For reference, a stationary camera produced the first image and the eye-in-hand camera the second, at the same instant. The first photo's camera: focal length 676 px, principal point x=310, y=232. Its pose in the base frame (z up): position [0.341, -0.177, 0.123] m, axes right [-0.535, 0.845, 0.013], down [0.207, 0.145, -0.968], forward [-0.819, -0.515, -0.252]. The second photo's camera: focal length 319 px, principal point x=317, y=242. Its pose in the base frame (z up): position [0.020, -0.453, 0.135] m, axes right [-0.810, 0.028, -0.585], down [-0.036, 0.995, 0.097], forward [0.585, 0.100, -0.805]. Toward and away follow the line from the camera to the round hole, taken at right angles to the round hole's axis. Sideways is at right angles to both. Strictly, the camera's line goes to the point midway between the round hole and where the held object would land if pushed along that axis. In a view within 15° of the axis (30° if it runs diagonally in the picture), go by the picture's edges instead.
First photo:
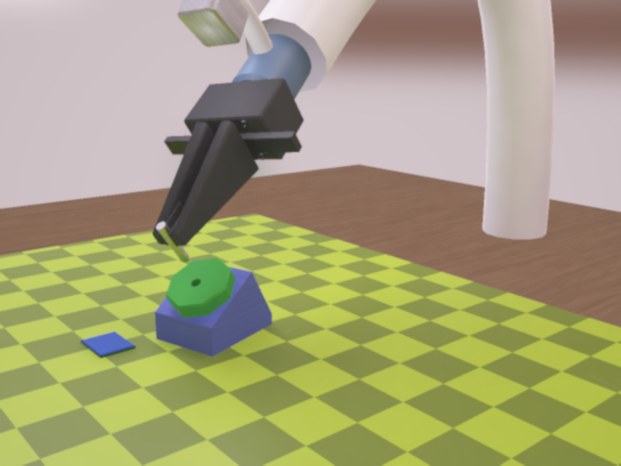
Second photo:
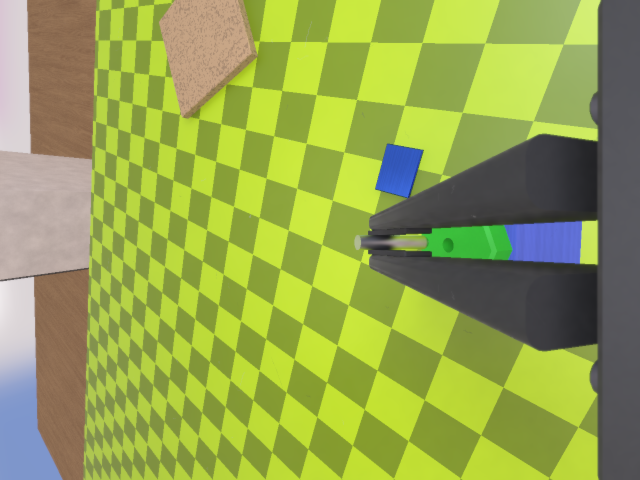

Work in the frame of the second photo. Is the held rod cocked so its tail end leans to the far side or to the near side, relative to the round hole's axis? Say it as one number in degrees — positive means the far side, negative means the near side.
4
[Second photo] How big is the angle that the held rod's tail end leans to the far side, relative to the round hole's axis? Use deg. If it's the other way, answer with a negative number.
4
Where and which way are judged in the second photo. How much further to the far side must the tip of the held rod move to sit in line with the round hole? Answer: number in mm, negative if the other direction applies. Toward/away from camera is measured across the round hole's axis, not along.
4.1
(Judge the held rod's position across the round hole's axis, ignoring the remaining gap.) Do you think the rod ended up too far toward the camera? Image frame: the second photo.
Yes
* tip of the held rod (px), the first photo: x=186, y=260
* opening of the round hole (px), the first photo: x=195, y=282
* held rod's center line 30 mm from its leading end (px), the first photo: x=161, y=226
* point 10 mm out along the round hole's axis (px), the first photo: x=189, y=271
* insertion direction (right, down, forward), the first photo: [0.27, 0.71, 0.65]
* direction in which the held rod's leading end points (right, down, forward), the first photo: [0.35, 0.66, 0.66]
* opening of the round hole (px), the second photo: x=448, y=245
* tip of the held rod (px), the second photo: x=427, y=242
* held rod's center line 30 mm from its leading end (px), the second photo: x=358, y=242
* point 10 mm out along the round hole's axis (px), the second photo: x=429, y=246
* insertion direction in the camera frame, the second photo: [0.92, -0.06, 0.38]
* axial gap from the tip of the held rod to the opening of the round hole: 14.6 mm
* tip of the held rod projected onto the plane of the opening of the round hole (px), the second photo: x=455, y=240
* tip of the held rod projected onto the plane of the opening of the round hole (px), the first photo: x=196, y=277
